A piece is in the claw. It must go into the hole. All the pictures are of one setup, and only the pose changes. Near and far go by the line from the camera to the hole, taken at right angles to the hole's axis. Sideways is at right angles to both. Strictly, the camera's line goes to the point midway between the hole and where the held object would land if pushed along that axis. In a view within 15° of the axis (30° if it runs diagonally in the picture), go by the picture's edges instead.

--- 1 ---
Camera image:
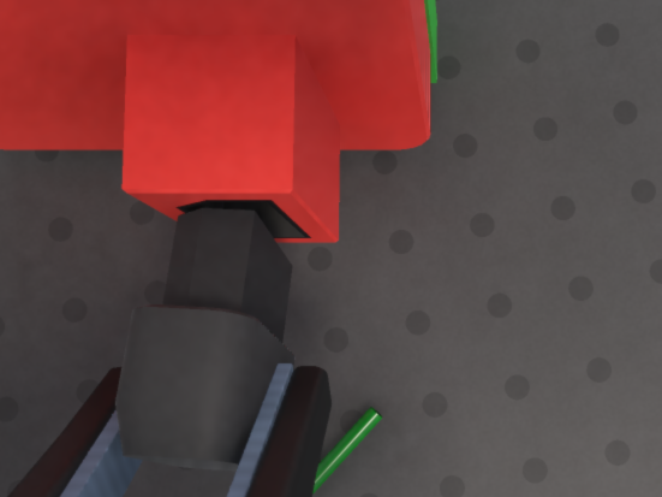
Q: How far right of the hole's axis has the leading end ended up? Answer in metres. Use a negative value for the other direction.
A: -0.0012
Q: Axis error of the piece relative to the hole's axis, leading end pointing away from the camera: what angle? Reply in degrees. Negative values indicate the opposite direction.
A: +9
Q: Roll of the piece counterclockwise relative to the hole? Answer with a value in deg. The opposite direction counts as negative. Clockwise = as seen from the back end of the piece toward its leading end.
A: 0
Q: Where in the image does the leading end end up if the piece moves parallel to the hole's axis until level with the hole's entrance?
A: [237, 223]
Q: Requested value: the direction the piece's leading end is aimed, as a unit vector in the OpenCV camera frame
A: [0.06, -0.97, 0.25]

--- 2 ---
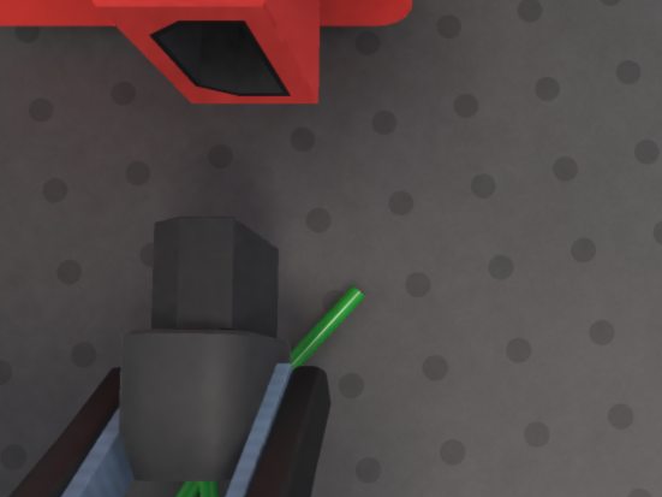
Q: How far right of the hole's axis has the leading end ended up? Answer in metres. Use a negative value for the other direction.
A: 0.0000
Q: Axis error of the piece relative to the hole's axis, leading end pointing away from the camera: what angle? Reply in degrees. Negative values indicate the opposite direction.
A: 0
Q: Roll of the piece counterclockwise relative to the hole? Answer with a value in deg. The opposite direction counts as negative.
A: 0
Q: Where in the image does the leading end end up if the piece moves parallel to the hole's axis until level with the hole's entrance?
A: [222, 62]
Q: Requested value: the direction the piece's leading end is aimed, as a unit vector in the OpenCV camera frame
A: [0.00, -1.00, 0.07]

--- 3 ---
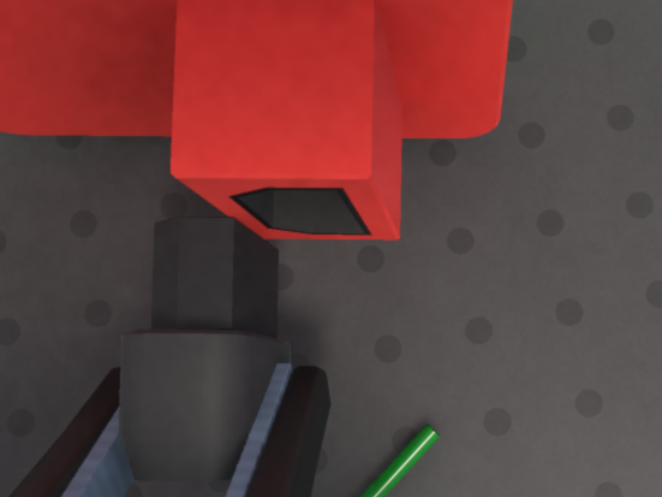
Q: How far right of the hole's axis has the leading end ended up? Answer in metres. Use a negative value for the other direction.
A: -0.0105
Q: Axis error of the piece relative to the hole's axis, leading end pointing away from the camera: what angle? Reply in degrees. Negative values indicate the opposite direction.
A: 0
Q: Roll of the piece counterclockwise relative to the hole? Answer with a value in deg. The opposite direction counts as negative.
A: 0
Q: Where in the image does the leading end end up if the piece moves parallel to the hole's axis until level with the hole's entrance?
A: [218, 231]
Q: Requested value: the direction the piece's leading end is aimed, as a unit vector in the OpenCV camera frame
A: [0.00, -1.00, 0.07]

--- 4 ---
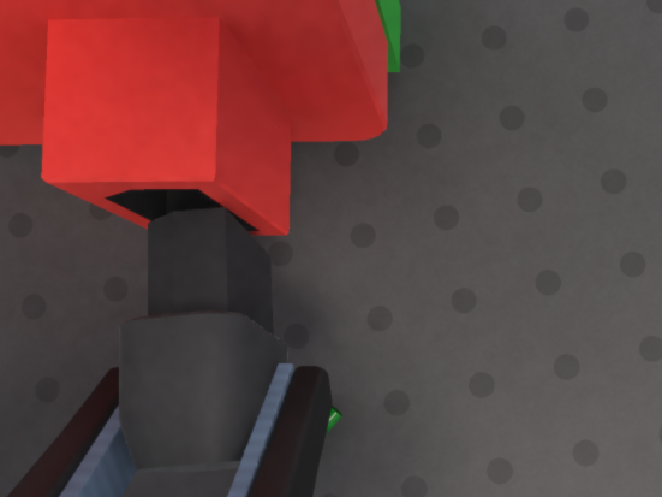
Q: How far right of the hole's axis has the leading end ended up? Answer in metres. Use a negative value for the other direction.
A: +0.0035
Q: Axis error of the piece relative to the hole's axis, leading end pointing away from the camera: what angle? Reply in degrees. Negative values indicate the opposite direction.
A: +8
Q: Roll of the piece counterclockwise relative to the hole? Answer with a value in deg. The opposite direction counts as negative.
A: -2
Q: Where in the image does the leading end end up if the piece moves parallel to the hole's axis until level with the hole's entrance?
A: [210, 217]
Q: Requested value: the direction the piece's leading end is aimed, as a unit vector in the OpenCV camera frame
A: [-0.09, -0.98, 0.19]
